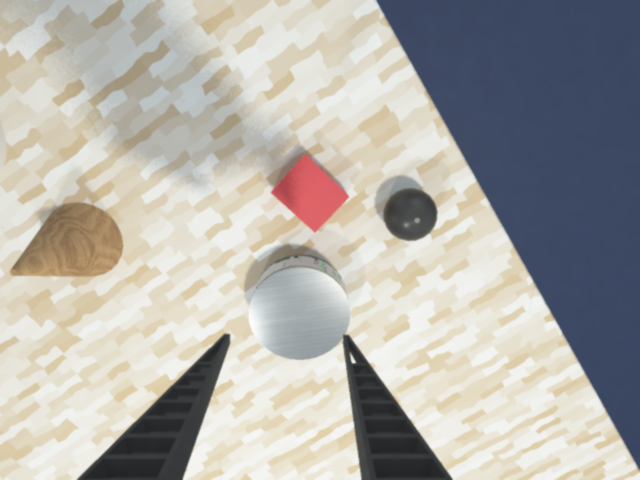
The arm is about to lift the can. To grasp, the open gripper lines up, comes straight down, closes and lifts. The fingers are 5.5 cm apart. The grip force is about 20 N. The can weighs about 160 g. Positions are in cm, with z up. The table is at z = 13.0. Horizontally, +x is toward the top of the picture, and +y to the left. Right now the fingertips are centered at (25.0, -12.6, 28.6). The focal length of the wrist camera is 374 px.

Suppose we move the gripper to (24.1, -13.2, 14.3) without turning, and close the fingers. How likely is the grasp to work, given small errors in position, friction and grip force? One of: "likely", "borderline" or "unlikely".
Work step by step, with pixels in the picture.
Open fingertips: (271, 261) and (335, 262)
Their height above the table: 1.3 cm
Way in: clear.
The fingers overlap it by 2.2 cm from their tips.
They only catch its edge, so the first finger pushes it aside.
Answer: unlikely

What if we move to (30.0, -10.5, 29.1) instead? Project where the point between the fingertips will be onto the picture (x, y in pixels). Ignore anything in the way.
(234, 243)

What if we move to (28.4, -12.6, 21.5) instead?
(292, 234)

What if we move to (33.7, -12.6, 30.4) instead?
(276, 157)

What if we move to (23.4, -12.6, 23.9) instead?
(292, 321)

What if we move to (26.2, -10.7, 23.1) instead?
(260, 276)

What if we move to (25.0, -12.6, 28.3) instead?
(287, 335)

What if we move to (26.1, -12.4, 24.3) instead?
(287, 283)

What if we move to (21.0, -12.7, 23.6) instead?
(293, 353)
